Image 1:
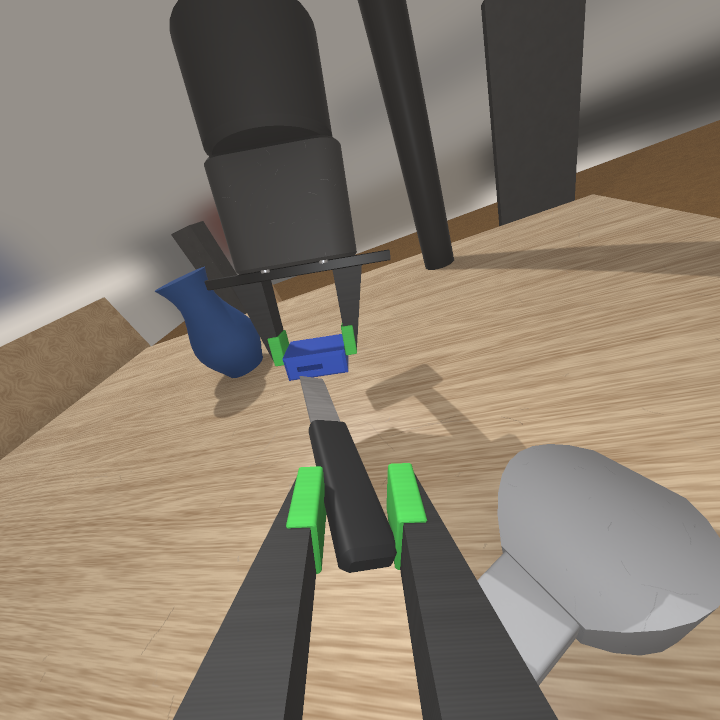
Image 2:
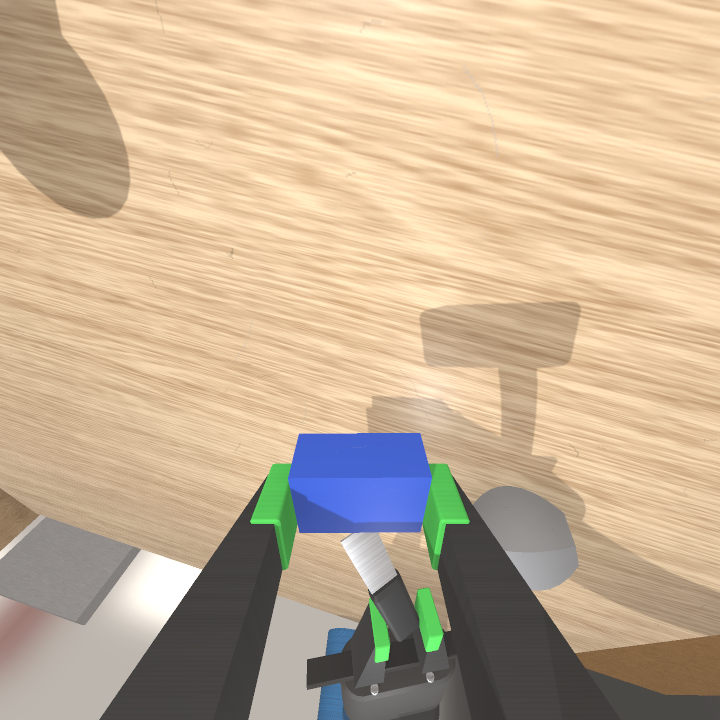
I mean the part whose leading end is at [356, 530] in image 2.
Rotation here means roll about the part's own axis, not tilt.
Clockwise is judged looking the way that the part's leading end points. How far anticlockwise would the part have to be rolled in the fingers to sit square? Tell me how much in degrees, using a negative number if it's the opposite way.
+18

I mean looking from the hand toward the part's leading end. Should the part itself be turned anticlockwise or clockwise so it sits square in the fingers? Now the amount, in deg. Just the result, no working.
18° anticlockwise

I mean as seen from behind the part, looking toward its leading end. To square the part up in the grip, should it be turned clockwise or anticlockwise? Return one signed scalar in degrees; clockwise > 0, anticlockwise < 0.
-18

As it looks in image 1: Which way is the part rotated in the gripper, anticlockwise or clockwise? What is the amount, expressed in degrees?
18° clockwise
